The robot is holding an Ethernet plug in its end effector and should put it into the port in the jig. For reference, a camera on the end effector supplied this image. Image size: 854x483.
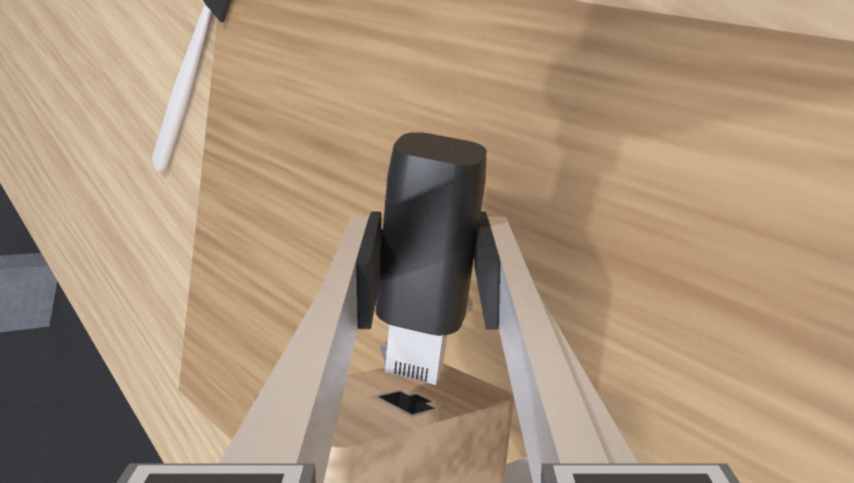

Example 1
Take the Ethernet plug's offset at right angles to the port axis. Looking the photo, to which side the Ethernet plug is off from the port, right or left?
Right
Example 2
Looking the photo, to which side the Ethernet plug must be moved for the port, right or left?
Left
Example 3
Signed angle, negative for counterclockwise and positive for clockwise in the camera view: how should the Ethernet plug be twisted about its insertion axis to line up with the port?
34°
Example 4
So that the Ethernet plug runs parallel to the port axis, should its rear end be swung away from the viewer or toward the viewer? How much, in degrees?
away, 17°
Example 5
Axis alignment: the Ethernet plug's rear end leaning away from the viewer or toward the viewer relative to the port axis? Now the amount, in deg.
toward, 17°
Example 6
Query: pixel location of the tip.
(414, 371)
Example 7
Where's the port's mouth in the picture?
(405, 402)
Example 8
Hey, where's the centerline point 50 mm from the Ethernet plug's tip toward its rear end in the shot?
(438, 162)
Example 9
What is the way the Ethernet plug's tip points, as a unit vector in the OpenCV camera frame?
[-0.10, 0.88, 0.46]
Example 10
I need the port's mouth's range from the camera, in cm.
19.0 cm
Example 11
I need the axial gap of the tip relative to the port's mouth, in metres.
0.0077 m
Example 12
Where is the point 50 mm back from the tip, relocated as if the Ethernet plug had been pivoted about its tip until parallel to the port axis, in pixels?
(435, 145)
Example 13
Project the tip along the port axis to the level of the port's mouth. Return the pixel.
(410, 403)
